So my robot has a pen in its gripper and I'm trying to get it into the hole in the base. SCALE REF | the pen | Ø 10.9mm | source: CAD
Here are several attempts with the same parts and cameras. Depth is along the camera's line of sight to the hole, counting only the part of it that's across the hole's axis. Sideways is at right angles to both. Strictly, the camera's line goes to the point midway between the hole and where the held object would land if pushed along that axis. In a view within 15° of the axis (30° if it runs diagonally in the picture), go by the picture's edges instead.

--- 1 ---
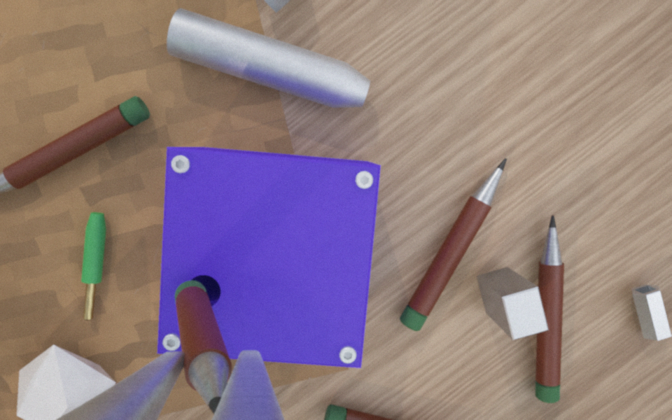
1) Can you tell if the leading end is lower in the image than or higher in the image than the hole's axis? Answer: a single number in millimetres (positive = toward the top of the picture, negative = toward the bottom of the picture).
-0.7
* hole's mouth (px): [203, 291]
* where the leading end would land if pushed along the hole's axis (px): [191, 293]

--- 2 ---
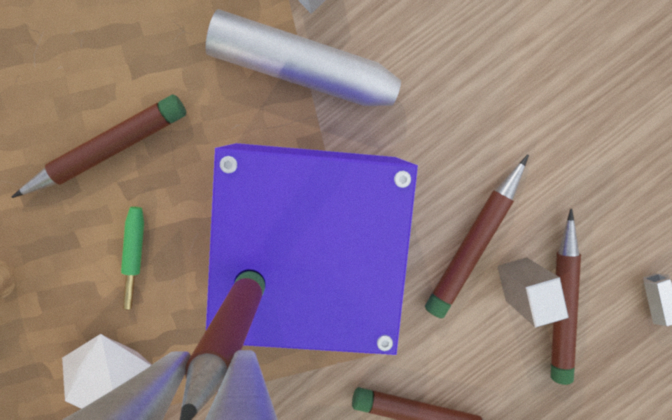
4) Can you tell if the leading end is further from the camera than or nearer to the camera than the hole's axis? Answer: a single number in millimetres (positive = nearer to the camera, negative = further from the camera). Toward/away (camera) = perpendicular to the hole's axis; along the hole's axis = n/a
2.8
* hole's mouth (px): [249, 284]
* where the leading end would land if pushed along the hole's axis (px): [253, 278]

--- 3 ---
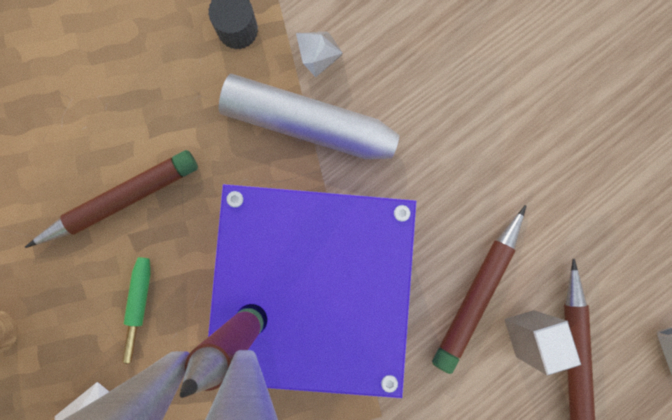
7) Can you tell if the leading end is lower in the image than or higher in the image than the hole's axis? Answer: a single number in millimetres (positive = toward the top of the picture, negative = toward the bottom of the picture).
-0.1
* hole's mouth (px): [251, 320]
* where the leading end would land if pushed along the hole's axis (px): [251, 320]

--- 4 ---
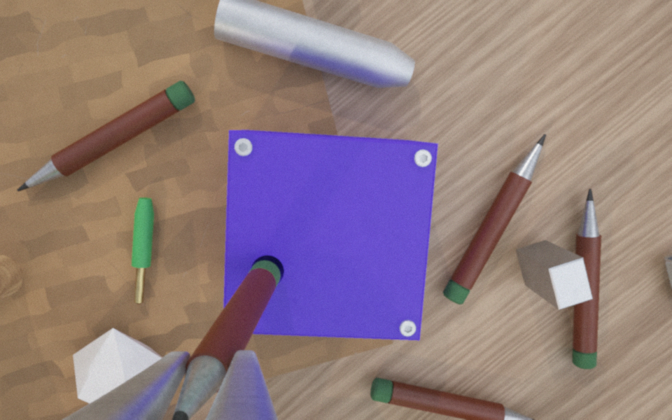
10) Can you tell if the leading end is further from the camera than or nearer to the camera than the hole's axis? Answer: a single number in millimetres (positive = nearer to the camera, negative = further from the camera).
0.1
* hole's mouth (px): [267, 271]
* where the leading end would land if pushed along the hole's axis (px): [266, 270]

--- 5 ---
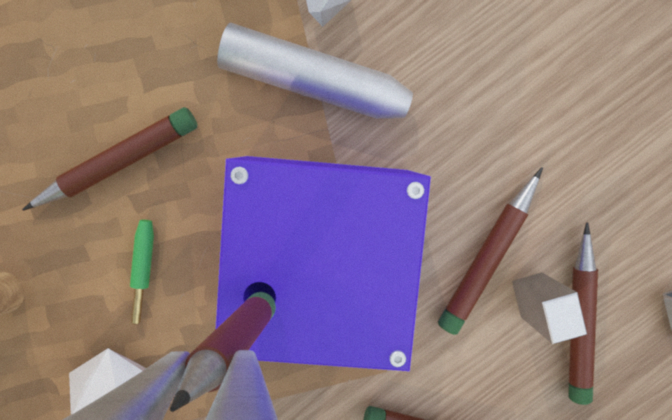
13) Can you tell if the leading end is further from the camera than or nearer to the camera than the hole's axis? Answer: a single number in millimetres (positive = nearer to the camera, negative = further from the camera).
-1.2
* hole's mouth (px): [259, 297]
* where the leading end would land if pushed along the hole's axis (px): [262, 302]

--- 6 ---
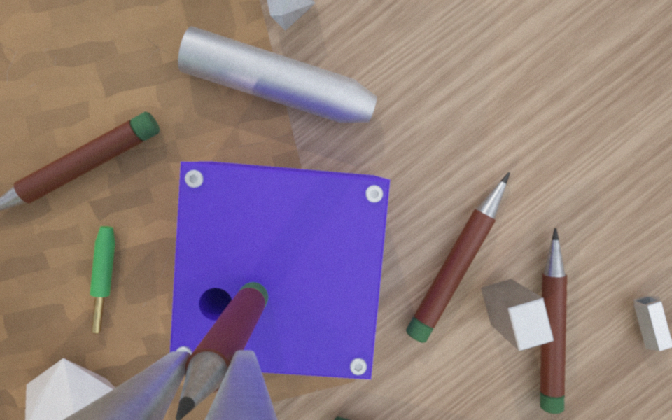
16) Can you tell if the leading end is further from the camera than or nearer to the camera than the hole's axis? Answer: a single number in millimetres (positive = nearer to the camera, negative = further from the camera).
9.4
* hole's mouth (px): [215, 304]
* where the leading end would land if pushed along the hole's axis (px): [253, 295]
